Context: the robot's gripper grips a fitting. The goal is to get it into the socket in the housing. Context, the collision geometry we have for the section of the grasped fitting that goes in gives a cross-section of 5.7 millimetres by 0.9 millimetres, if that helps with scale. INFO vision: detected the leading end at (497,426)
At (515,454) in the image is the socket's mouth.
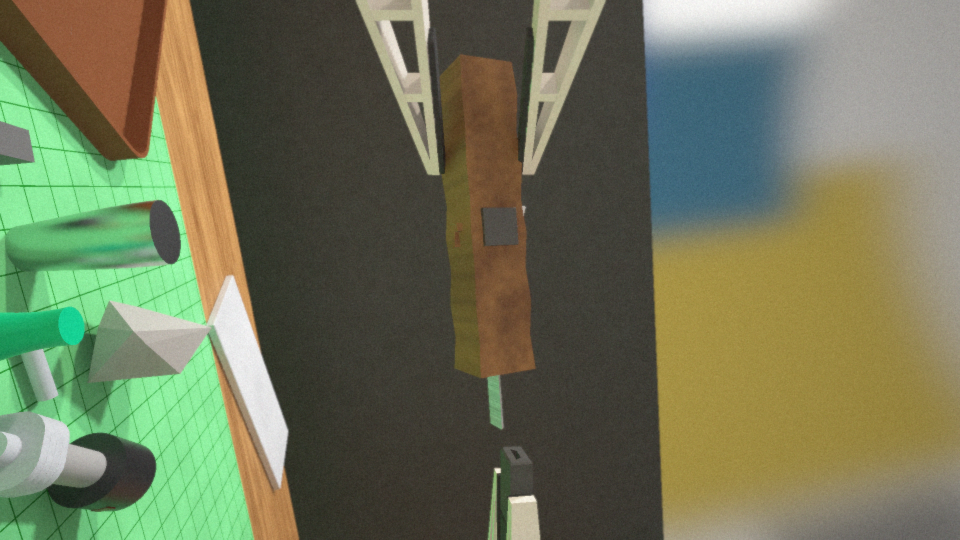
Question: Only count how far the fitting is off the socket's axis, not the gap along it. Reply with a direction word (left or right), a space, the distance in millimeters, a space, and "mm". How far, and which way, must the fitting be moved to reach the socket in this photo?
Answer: right 4.2 mm

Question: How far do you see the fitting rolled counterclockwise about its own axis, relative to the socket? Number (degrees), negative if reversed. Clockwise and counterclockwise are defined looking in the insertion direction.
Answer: 17

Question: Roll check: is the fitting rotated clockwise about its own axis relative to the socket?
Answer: no

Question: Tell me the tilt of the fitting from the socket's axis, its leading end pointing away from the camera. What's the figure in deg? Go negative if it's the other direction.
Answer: 1

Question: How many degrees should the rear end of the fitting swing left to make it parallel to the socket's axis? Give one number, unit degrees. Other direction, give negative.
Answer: -4

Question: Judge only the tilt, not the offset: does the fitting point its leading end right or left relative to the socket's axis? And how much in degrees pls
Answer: 4 deg right

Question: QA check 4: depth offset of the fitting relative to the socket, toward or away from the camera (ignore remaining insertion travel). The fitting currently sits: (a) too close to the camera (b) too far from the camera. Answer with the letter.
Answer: b

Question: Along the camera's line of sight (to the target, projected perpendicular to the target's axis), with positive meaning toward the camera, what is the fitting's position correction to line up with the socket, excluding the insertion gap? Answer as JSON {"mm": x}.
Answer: {"mm": 3.4}

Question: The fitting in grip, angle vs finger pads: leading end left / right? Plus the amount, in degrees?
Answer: 4 deg right

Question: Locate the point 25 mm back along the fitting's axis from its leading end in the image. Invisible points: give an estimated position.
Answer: (490,319)

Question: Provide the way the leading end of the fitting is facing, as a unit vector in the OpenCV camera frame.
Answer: [0.07, 1.00, 0.00]

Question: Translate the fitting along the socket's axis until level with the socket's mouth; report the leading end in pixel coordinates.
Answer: (497,448)

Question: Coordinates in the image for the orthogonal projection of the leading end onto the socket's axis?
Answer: (515,430)
